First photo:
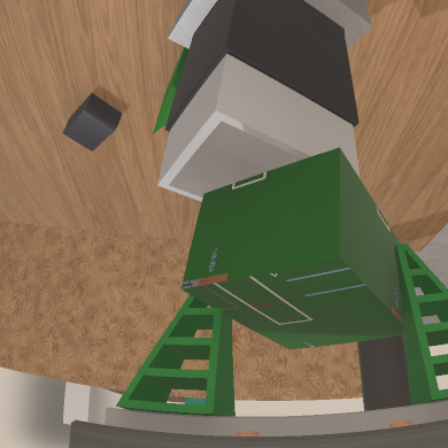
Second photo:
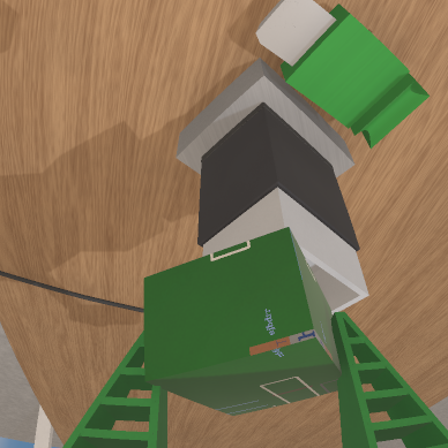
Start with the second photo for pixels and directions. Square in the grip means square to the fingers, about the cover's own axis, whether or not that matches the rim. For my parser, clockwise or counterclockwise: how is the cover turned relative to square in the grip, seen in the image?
counterclockwise
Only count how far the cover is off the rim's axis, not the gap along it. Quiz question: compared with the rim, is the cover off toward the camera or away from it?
Toward it
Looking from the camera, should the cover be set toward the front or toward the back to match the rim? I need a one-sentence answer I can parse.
It should be set toward the back.
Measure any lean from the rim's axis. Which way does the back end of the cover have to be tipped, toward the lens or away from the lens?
Toward the lens
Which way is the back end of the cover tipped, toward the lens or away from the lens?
Away from the lens
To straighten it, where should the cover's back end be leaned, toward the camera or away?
It should be leaned toward the camera.
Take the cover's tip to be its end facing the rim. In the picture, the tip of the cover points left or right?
left
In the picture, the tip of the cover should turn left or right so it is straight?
right
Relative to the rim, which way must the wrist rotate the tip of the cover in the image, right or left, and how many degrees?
Right, 4 degrees
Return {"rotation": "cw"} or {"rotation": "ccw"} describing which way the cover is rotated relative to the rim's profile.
{"rotation": "cw"}
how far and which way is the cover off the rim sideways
14.5 mm left
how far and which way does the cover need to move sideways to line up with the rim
14.5 mm right
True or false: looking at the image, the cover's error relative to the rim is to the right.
False
